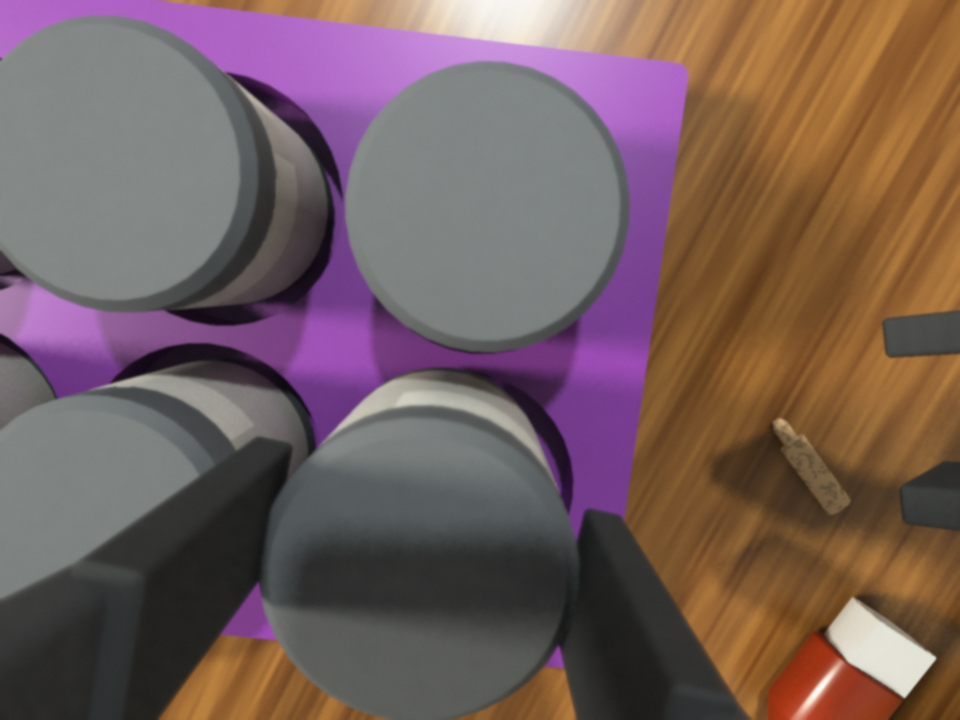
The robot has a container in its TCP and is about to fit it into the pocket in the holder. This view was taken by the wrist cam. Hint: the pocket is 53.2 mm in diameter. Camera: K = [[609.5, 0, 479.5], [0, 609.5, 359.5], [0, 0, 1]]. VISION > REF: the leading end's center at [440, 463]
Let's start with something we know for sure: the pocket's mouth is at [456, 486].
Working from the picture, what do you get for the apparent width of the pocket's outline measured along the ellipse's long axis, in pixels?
234 px
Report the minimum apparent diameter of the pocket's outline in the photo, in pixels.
225 px
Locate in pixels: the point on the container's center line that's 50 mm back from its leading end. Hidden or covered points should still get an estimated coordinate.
[420, 568]
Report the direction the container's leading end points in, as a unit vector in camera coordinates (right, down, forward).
[-0.01, -0.12, 0.99]
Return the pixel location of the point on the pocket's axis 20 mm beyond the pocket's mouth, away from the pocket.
[453, 520]
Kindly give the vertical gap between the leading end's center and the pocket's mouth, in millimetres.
3 mm
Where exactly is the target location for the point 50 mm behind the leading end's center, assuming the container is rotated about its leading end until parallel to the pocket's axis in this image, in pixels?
[420, 568]
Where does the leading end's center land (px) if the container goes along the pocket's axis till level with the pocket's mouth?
[441, 459]
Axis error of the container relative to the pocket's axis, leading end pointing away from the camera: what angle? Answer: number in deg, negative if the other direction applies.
0
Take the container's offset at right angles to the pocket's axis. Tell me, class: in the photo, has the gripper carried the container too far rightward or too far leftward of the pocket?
It has carried it too far leftward.
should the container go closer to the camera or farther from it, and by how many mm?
farther from the camera, 6 mm
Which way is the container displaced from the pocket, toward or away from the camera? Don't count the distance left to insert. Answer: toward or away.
toward
